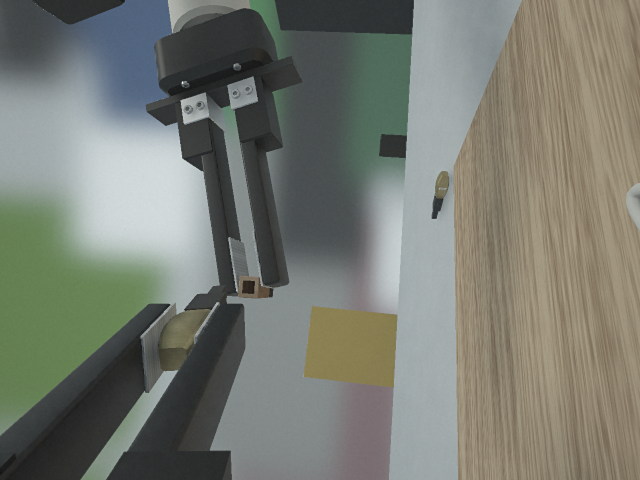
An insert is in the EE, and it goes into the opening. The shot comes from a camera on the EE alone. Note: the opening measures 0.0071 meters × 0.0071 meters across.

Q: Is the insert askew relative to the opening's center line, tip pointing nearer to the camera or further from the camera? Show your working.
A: Tip at [220, 291]
50 mm back along its center line: [191, 333]
If it were straight, that would be at [158, 293]
The difference has a component of 28.0 px nearer to the camera
At about 2.4 px/mm, that's 28.0 / 2.4 = 11.7 mm
Its rear end leans asin(11.7 / 50) = 14° that way, so its tip points further from the camera
Final answer: Further
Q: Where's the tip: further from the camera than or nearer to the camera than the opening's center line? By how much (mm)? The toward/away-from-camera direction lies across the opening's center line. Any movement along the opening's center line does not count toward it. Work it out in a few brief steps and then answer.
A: Tip at [220, 291], opening at [248, 287]
Gap along the axis ≈ 25.3 mm
Pushed straight in, it lands at [241, 290]
Its miss has a component of 6.8 px further from the camera
Scale that way ≈ 1.71 px/mm
Offset = 6.8 / 1.71 = 4.0 mm
Final answer: 4.0 mm further
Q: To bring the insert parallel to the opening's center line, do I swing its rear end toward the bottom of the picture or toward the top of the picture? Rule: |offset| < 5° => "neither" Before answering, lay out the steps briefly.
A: Tip at [220, 291]
50 mm back along its center line: [191, 333]
If it were straight, that would be at [158, 293]
The difference has a component of 41.2 px toward the bottom of the picture
At about 2.73 px/mm, that's 41.2 / 2.73 = 15.1 mm
Its rear end leans asin(15.1 / 50) = 18° that way, so its tip points toward the top of the picture
Final answer: Up
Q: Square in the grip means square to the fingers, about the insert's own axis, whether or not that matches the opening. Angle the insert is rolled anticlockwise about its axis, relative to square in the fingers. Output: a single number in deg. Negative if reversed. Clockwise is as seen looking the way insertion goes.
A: 3
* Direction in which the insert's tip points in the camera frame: [-0.02, -0.19, 0.98]
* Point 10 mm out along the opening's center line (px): [240, 287]
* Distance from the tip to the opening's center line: 4.5 mm
